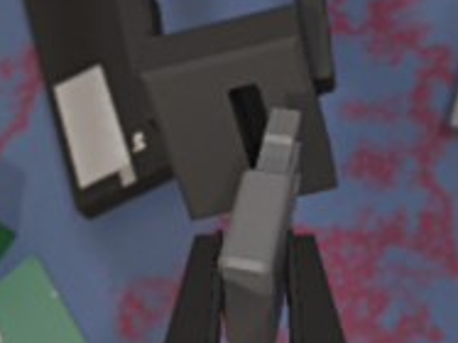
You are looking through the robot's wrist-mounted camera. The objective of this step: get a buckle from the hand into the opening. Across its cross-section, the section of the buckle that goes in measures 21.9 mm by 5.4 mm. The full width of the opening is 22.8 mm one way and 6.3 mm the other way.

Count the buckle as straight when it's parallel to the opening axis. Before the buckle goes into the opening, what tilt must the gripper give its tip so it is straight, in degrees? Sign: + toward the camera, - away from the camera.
-17°

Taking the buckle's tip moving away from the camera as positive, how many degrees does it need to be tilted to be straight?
17°

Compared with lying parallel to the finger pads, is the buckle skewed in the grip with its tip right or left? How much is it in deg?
Right, 12°

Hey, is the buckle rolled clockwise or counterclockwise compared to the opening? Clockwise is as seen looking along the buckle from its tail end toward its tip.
Clockwise

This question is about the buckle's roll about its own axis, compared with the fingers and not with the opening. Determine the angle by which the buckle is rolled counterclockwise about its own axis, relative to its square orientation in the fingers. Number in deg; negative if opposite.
2

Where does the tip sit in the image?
(286, 146)

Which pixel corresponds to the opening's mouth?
(257, 136)

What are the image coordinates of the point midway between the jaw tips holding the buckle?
(254, 254)

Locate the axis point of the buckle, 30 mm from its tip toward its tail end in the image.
(253, 283)

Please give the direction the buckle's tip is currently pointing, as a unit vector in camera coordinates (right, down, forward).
[0.20, -0.63, 0.75]

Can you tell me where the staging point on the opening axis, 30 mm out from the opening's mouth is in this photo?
(259, 228)

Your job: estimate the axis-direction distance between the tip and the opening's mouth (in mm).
6.8 mm

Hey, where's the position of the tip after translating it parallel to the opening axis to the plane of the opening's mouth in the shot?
(285, 128)
